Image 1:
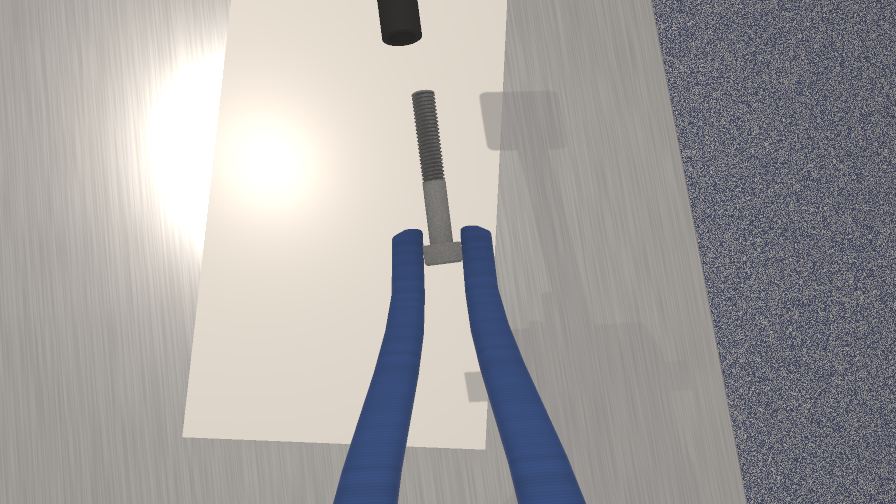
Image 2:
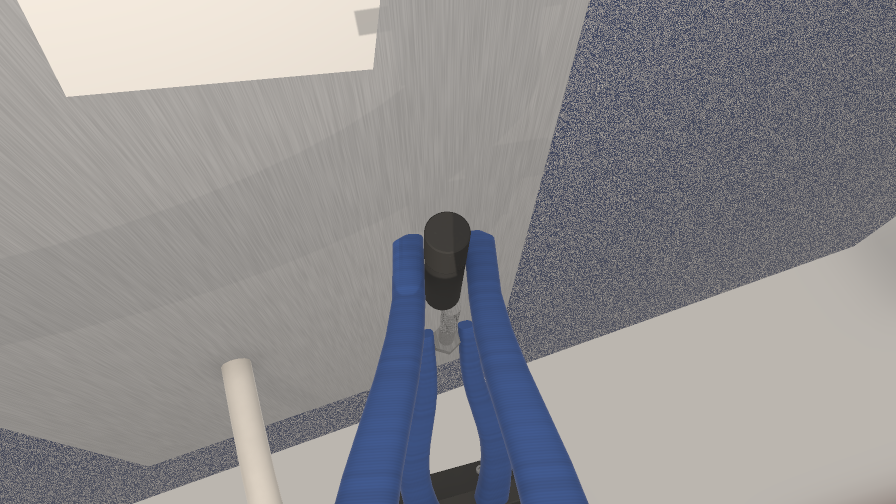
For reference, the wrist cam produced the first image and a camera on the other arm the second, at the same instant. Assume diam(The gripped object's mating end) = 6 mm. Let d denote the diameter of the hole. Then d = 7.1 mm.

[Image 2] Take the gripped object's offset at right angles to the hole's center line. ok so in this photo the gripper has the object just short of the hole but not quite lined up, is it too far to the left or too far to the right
too far to the right
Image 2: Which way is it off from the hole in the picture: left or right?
Right
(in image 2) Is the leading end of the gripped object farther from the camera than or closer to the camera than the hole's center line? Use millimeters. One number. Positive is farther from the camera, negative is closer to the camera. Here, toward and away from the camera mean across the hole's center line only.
1.3
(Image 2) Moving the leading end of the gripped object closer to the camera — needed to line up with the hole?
yes
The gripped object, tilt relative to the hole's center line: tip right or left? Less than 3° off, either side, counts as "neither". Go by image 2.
neither
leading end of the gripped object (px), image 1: (422, 93)
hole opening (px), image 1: (402, 37)
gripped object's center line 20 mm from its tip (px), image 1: (432, 172)
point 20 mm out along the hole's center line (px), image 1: (412, 116)
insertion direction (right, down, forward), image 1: [-0.13, -0.99, 0.02]
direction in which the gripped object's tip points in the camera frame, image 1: [-0.12, -0.99, 0.02]
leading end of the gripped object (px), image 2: (451, 306)
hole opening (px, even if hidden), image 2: (442, 293)
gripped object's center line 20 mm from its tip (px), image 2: (448, 324)
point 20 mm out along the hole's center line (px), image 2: (440, 314)
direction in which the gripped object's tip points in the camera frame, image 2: [0.04, -0.40, -0.92]
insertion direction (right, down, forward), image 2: [0.04, -0.40, -0.92]
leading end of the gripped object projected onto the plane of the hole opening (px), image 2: (453, 290)
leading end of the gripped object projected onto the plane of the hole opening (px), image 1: (415, 36)
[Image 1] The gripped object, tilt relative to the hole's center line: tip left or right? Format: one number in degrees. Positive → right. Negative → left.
0
